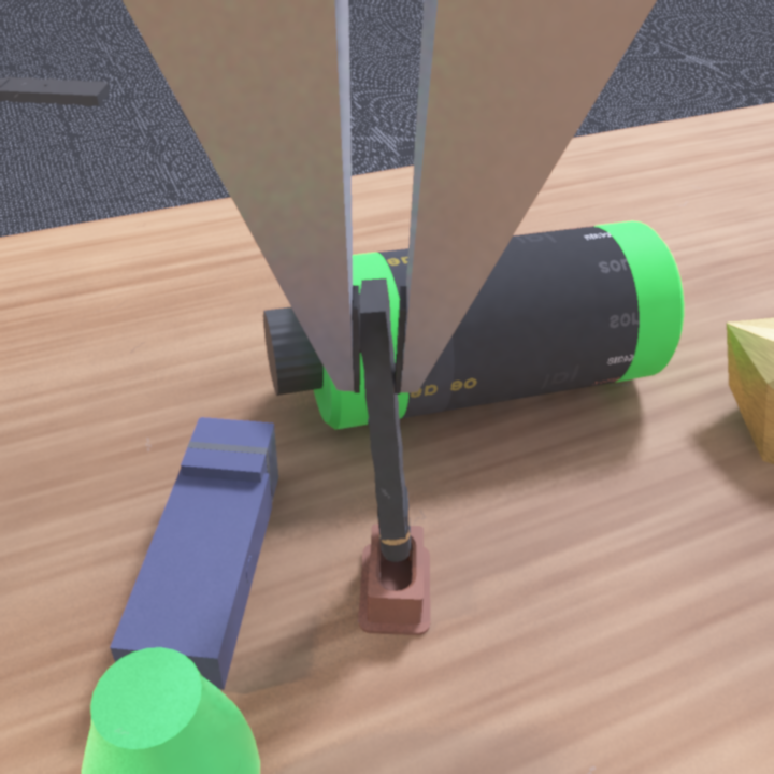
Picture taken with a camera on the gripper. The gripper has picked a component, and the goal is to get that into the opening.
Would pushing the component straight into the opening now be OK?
Not yet. Tilt the component's upper end 7 degrees right and 12 degrees to the near side, pivoting on its tip. Move the component 3.1 mm to the near side. Then push it straight in.
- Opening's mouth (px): (396, 560)
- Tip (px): (396, 543)
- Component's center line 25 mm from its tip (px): (387, 448)
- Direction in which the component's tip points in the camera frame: [0.08, 0.88, 0.47]
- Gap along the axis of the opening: 1.9 mm
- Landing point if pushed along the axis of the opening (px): (396, 548)
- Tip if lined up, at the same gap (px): (397, 554)
